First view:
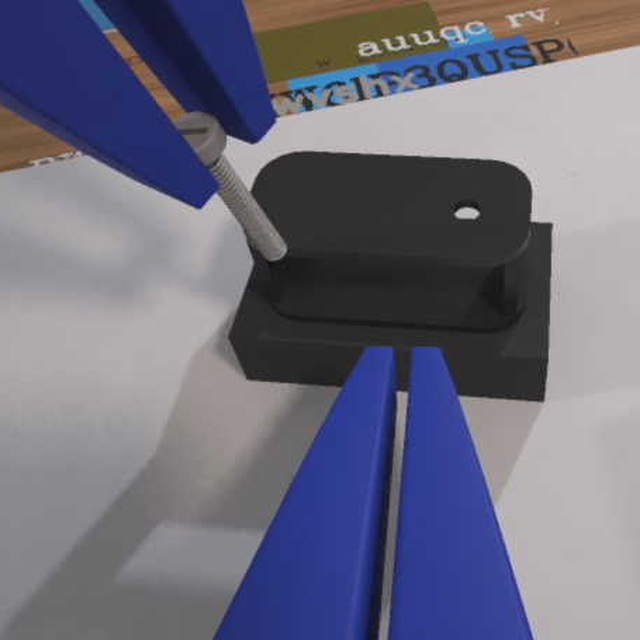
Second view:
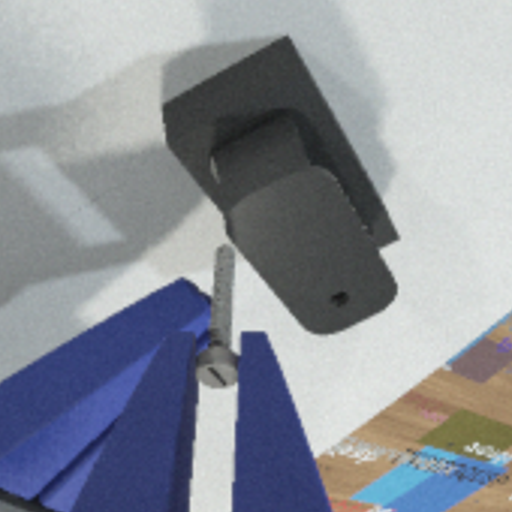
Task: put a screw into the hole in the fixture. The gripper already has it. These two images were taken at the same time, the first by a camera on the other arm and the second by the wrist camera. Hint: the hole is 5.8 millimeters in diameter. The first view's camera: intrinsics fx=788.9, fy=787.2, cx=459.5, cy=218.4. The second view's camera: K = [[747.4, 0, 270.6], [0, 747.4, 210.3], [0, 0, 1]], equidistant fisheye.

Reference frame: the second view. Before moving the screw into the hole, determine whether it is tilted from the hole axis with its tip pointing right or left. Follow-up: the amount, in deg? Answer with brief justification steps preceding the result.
Tip at (225, 251)
30 mm back along its center line: (219, 345)
If it were straight, that would be at (248, 347)
The difference has a component of 26.0 px left
At about 4.65 px/mm, that's 26.0 / 4.65 = 5.6 mm
Its back end leans asin(5.6 / 30) = 11° that way, so its tip points right
Final answer: right, 11°
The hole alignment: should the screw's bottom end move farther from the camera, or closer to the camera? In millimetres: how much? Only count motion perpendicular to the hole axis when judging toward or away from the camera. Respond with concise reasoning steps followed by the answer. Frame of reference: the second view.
The second view: tip at (225, 251), hole at (340, 299)
The first view: tip at (275, 251), hole at (466, 209)
Let g be the gap along the axis, d the offset away from the second view's camera, and s the offset to the right in the second view
s ≈ -24.5 mm
In the second view it looks -20.2 mm out along the axis: 0.78 g + 0.63 d + 0.05 s = -20.2
In the first view it looks -39.1 mm across the axis (right is positive): 0.93 d + 0.37 s = -39.1
Solving: g = 1.8 mm, d = -32.3 mm
Final answer: farther, 32.3 mm
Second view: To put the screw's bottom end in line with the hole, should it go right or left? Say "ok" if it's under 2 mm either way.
right
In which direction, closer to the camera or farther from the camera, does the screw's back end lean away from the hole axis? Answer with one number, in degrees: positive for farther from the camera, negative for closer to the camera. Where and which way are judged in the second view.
-5
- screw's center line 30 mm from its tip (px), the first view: (211, 162)
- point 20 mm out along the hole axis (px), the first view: (464, 140)
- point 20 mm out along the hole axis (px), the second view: (360, 356)
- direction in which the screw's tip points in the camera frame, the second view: [0.00, -0.63, 0.78]
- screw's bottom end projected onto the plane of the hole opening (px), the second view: (224, 246)
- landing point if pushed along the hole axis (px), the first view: (277, 256)
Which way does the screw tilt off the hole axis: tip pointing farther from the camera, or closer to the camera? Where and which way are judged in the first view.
farther
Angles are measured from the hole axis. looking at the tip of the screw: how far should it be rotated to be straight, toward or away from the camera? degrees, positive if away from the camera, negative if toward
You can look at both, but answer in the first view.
-7°
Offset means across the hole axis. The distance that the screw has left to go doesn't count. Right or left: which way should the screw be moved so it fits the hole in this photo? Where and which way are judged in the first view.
right
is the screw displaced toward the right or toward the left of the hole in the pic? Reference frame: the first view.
toward the left
